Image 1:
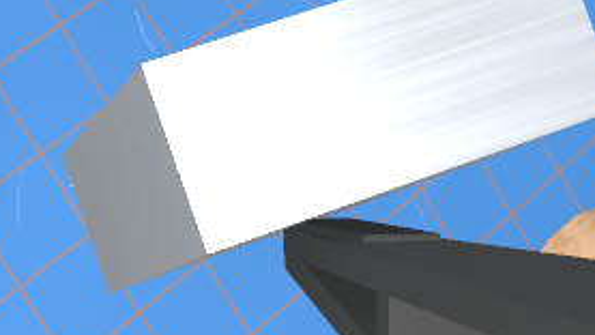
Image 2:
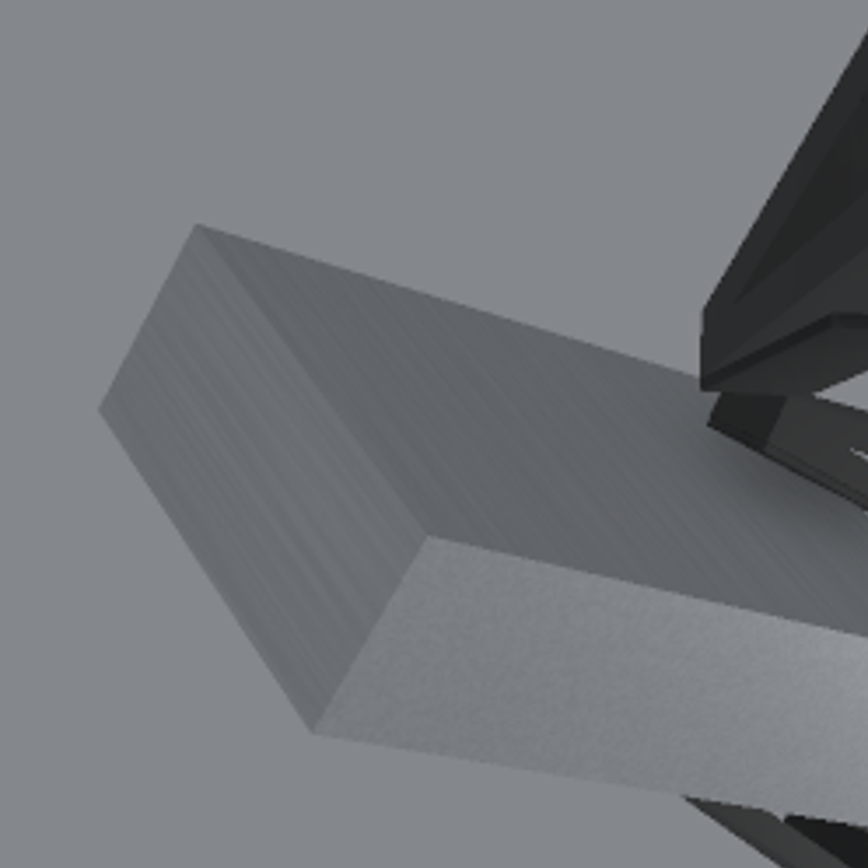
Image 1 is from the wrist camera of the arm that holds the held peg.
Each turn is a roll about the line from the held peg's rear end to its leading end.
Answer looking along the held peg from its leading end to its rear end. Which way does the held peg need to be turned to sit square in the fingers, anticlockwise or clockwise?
anticlockwise
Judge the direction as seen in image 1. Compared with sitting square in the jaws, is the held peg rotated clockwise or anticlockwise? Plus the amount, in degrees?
18.0° anticlockwise
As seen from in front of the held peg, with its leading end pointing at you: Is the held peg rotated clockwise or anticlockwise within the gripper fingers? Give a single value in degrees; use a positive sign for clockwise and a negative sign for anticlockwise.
+18.0
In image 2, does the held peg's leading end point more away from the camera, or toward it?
toward
